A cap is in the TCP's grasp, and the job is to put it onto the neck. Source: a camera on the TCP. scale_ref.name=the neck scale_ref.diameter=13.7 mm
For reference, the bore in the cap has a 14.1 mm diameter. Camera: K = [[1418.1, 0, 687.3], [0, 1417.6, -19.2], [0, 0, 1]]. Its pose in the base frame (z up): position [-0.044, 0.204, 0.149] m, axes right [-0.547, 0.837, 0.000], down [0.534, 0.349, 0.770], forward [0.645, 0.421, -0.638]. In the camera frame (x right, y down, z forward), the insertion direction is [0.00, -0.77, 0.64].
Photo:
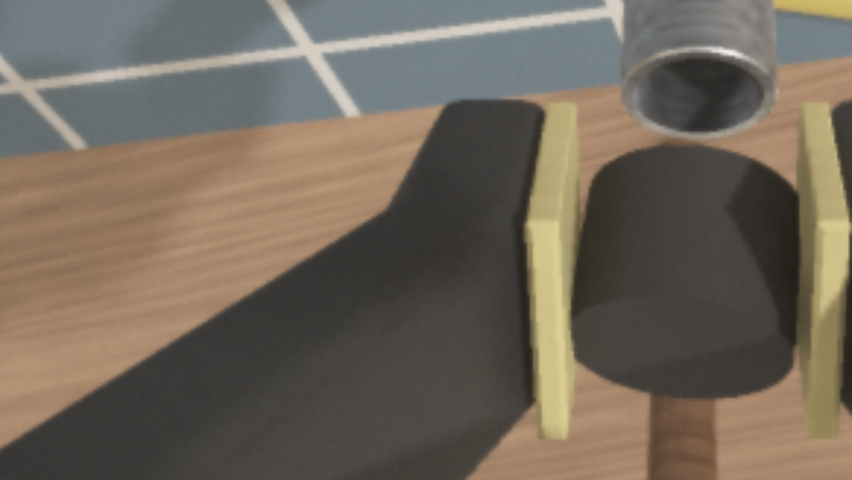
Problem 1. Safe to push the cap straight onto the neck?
No. Swing the cap's tail end 6° right, pivoting on its leading end. Shift the cap 0.6 cm towards the camera. Then guide it straight on.
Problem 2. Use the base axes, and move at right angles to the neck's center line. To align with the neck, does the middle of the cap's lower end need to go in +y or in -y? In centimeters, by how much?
-y, 0.3 cm
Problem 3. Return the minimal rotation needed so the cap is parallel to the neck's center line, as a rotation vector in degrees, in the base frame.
[-5, -3, 0]
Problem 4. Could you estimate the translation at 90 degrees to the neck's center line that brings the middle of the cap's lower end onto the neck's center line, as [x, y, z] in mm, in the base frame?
[-4.9, -2.8, 0.0]
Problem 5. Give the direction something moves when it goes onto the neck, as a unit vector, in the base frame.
[0.00, 0.00, -1.00]
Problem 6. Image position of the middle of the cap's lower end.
(695, 201)
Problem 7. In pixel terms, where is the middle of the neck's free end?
(698, 96)
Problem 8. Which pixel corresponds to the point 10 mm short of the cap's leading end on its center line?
(683, 307)
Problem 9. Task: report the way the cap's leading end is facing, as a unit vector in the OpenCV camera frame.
[0.10, -0.77, 0.63]
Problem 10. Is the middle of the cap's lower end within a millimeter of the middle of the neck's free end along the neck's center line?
no
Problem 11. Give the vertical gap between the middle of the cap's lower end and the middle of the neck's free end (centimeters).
0.7 cm
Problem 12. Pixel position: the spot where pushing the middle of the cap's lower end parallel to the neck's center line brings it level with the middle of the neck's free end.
(695, 133)
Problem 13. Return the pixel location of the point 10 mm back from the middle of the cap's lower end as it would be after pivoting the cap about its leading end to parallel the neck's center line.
(696, 308)
